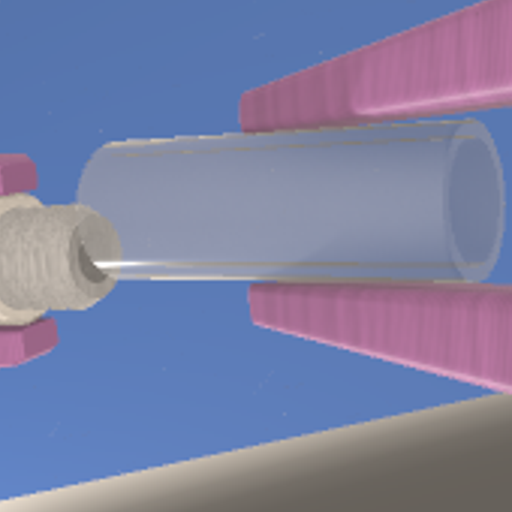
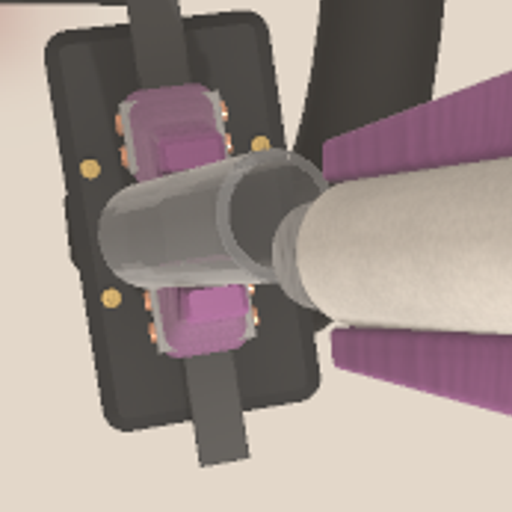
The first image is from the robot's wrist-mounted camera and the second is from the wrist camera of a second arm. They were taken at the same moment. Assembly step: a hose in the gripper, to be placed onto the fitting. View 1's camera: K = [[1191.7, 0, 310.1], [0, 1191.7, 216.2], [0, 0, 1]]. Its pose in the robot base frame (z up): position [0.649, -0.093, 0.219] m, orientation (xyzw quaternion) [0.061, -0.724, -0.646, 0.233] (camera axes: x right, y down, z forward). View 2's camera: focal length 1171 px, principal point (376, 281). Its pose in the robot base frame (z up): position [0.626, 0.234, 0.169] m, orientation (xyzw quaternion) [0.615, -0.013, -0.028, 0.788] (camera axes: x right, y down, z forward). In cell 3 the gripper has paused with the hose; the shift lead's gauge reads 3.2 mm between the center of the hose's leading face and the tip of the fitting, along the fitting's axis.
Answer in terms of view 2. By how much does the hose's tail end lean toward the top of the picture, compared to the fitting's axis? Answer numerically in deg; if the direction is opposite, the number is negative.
-1

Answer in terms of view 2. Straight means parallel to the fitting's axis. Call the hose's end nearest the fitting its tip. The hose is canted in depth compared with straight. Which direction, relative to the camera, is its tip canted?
Toward the camera

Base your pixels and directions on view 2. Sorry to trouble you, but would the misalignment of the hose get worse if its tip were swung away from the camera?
No

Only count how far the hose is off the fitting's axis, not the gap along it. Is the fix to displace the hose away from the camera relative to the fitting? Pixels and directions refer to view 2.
Yes

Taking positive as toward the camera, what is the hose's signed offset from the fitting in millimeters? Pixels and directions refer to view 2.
+2.6 mm

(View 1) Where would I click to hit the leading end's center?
(120, 210)

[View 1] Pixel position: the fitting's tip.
(95, 256)

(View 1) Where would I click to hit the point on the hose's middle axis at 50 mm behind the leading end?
(447, 201)

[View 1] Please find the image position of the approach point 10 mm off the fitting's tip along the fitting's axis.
(153, 254)

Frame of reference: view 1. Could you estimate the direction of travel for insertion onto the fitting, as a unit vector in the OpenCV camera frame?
[-0.88, 0.04, 0.48]

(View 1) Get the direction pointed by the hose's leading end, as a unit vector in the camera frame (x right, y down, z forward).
[-0.86, 0.02, 0.50]

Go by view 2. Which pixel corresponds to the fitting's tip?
(308, 255)

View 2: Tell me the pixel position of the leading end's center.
(278, 215)

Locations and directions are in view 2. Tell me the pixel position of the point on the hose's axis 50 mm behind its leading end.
(156, 234)

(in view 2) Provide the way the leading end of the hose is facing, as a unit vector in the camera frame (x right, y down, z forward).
[0.51, -0.02, -0.86]

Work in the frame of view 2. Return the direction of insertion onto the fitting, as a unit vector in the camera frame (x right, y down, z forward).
[0.54, -0.01, -0.84]

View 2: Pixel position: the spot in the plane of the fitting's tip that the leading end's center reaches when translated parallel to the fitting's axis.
(289, 214)

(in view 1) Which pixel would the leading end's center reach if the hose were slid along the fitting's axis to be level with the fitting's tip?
(102, 211)

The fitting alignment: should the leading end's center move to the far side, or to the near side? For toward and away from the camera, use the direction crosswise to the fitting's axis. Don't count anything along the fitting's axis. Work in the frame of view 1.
Near side
